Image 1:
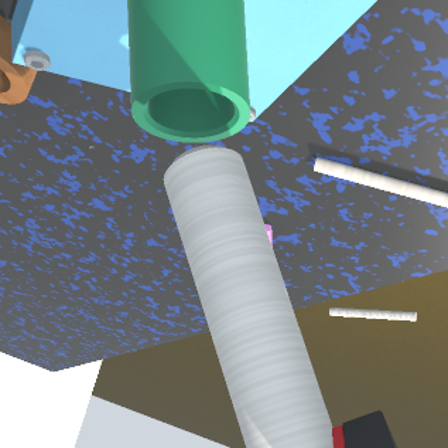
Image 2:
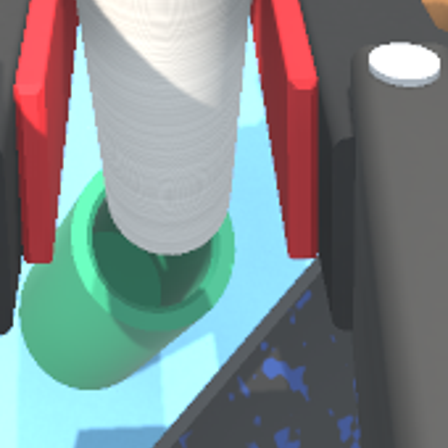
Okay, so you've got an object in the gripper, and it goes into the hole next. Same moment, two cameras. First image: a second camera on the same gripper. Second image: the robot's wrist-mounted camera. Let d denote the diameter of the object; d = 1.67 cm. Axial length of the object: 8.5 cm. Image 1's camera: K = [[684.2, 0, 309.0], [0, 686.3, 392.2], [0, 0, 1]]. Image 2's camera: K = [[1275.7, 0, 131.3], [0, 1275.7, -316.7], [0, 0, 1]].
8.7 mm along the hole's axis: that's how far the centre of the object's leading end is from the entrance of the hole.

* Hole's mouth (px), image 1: [191, 114]
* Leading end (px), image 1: [201, 163]
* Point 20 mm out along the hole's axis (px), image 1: [196, 211]
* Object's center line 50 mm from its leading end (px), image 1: [275, 394]
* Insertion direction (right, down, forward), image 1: [-0.06, -0.99, 0.11]
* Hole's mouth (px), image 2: [154, 238]
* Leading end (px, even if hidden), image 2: [168, 193]
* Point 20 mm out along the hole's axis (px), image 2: [192, 196]
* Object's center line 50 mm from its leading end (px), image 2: [165, 50]
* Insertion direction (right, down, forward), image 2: [-0.23, 0.60, 0.77]
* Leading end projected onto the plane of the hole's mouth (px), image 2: [153, 211]
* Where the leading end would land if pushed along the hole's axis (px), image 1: [199, 123]

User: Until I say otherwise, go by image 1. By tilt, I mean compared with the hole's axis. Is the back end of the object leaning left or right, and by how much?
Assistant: Right, 13.8°

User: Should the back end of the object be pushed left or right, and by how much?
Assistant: Left, 13.8°

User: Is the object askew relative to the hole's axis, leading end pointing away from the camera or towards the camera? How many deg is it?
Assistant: Away, 5.7°

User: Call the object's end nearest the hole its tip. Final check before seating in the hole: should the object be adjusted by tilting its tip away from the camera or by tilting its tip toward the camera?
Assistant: It should be adjusted by tilting its tip 5.7° toward the camera.

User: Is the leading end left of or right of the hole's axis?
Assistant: Right

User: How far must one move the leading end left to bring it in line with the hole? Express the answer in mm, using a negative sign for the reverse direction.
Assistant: 1.4

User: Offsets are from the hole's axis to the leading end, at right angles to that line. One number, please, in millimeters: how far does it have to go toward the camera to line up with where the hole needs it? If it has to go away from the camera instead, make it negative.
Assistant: +3.3 mm

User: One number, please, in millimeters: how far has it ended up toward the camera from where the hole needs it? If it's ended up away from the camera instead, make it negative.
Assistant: -3.3 mm
